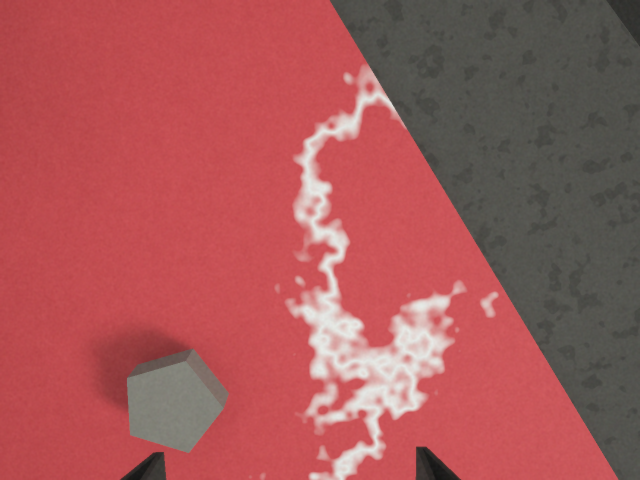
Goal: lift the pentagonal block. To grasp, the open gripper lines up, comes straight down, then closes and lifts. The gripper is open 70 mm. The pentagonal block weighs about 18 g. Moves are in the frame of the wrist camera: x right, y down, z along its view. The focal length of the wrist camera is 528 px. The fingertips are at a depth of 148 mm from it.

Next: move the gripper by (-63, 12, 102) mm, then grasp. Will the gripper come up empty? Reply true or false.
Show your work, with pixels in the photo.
Open fingertips: (95, 402) and (243, 399)
Their height above the table: 5 mm
Way in: clear.
The fingers overlap it by 9 mm from their tips.
Width at the pads: 43 mm
Once gripped, the pads press on it head-on.
Weight: about 18 g
Center of mass: (175, 399), 2 mm horizontally from the middle of where it's gripped
The pads can hold that.
Answer: false
